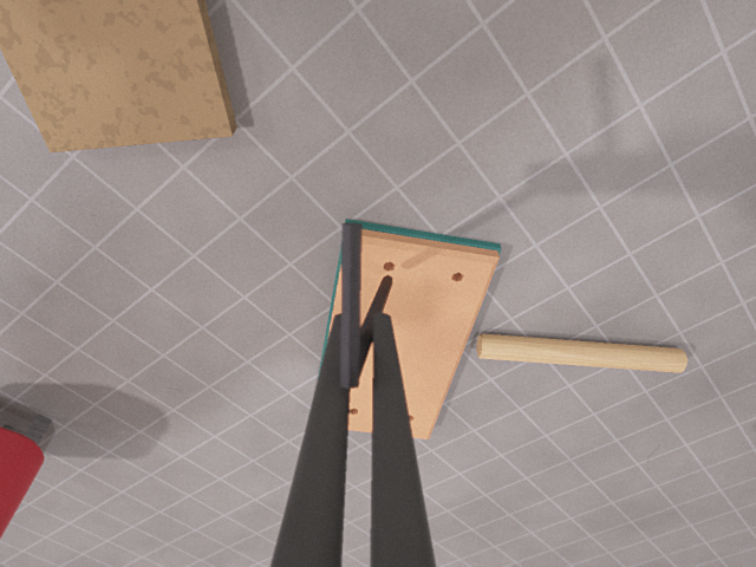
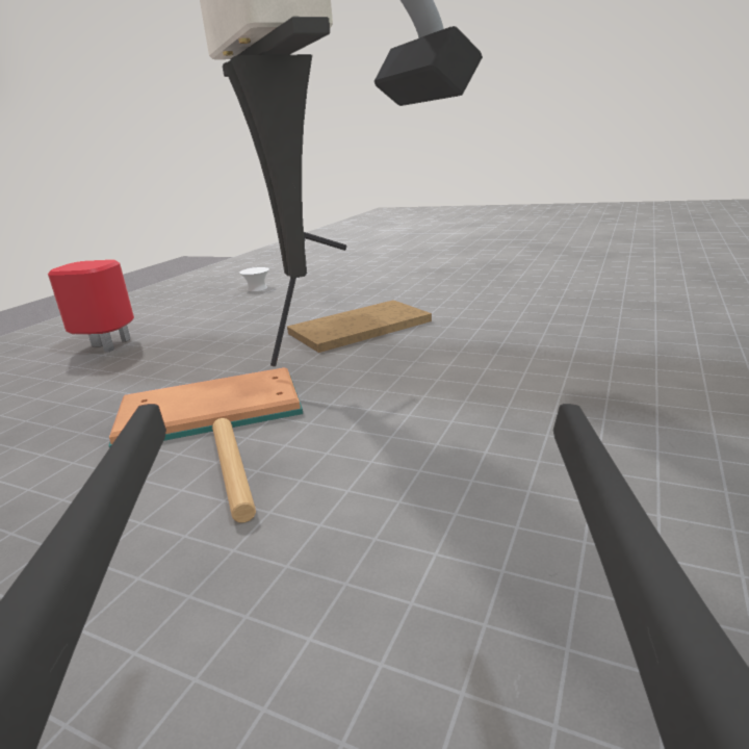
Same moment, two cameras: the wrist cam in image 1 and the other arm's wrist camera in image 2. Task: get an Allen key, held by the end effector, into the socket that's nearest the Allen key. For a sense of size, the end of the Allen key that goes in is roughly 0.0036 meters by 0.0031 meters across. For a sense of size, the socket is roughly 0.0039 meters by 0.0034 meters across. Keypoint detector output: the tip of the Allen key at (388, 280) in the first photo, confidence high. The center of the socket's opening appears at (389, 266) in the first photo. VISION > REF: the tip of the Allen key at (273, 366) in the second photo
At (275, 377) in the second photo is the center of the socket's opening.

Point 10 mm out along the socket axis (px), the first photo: (389, 286)
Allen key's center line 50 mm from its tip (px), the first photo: (368, 330)
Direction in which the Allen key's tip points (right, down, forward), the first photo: [0.10, -0.23, 0.97]
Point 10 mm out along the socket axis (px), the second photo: (272, 361)
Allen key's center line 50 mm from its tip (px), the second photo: (293, 279)
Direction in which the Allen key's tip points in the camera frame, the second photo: [-0.25, 0.96, 0.12]
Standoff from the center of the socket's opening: 7.1 mm
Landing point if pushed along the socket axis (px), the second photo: (274, 377)
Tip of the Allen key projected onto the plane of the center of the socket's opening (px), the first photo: (387, 266)
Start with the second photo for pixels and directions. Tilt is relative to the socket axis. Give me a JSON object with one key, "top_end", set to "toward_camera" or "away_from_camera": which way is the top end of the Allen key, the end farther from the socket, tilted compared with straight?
{"top_end": "away_from_camera"}
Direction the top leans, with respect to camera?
Away from the camera.
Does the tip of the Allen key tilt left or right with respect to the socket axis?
Left
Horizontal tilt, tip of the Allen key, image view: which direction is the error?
Left
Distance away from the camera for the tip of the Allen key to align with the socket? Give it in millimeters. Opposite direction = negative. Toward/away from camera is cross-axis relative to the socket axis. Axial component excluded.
-0.5
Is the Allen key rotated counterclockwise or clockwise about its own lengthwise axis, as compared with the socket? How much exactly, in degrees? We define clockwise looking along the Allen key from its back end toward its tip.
Unclear from this view: somewhere between 7° counterclockwise and 37° counterclockwise. A closer look or another angle would help.
